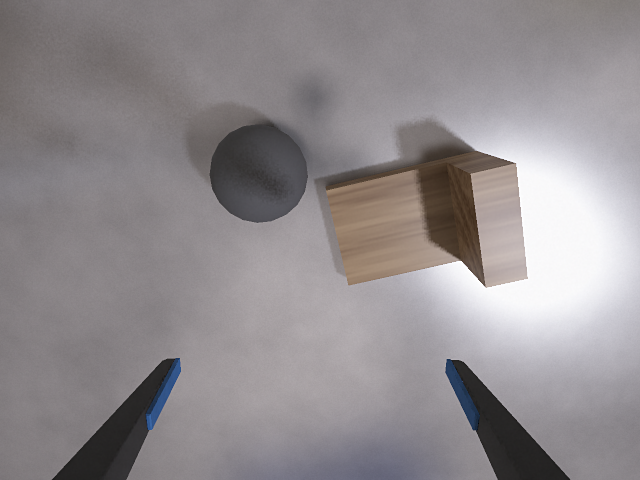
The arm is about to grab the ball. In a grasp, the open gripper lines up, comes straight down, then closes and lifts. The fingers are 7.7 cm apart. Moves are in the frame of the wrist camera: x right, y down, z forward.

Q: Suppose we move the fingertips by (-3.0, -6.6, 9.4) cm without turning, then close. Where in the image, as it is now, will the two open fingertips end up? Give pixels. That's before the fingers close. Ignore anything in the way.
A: (179, 181) and (332, 182)

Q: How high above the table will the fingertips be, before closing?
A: 2.7 cm

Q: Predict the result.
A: It's held firmly, and lifts cleanly.

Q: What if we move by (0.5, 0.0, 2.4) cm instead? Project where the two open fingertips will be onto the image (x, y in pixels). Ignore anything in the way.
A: (216, 344) and (439, 345)

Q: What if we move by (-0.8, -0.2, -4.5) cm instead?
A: (61, 424) and (472, 425)

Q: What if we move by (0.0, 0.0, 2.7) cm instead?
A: (205, 342) and (423, 343)

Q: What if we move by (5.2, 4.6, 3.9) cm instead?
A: (352, 457) and (554, 458)

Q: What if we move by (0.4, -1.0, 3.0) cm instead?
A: (219, 312) and (433, 314)

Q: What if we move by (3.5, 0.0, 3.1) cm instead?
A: (305, 340) and (518, 341)

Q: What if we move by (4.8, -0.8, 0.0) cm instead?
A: (346, 338) and (609, 339)
